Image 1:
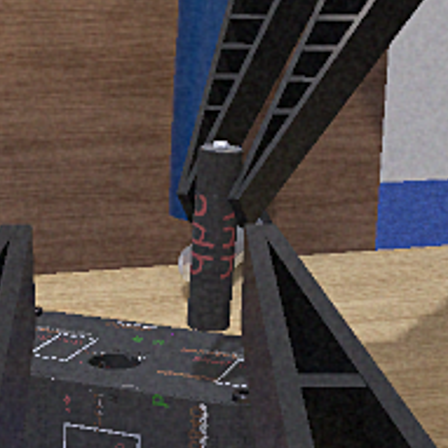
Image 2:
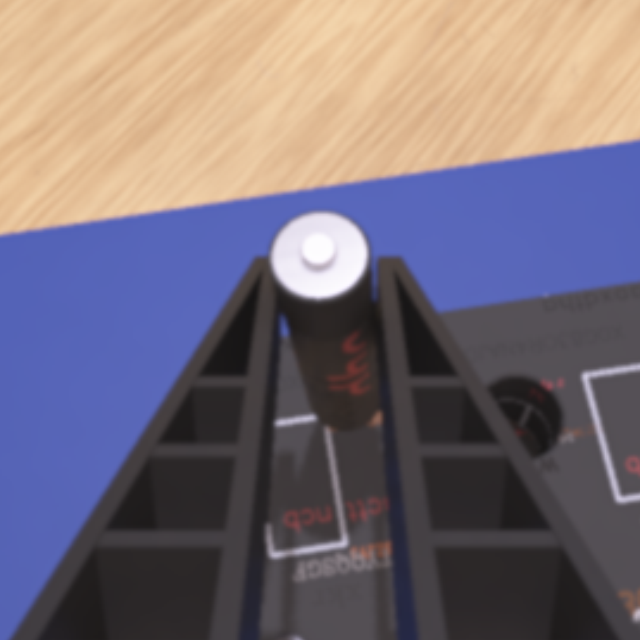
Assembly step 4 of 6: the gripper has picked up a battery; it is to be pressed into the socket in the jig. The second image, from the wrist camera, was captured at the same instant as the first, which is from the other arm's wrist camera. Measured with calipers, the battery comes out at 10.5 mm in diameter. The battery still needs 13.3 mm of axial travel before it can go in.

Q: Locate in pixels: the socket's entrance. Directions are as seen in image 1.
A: [114, 360]
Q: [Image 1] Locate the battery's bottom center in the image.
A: [207, 326]
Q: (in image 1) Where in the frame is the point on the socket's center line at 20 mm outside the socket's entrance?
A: [115, 284]
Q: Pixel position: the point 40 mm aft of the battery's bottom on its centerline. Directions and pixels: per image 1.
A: [219, 164]
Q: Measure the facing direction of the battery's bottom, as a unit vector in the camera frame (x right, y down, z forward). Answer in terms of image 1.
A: [-0.06, 0.96, 0.28]
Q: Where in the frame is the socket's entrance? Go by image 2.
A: [519, 417]
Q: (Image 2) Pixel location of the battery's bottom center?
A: [345, 396]
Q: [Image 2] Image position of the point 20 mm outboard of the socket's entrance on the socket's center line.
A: [539, 371]
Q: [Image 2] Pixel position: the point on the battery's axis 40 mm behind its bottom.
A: [322, 271]
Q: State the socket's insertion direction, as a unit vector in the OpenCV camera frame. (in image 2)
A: [0.03, 0.41, 0.91]
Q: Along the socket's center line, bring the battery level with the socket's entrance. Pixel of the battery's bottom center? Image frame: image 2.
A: [347, 424]
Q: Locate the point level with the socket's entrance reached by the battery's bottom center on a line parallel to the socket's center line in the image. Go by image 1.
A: [206, 378]
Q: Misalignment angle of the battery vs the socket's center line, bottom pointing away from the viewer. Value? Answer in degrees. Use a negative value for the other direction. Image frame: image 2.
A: +1
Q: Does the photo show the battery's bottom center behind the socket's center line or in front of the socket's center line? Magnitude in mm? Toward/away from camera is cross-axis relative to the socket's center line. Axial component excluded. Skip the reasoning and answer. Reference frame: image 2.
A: in front, 6.7 mm
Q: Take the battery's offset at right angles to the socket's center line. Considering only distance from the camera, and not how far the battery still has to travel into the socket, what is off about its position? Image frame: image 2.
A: It is too close to the camera
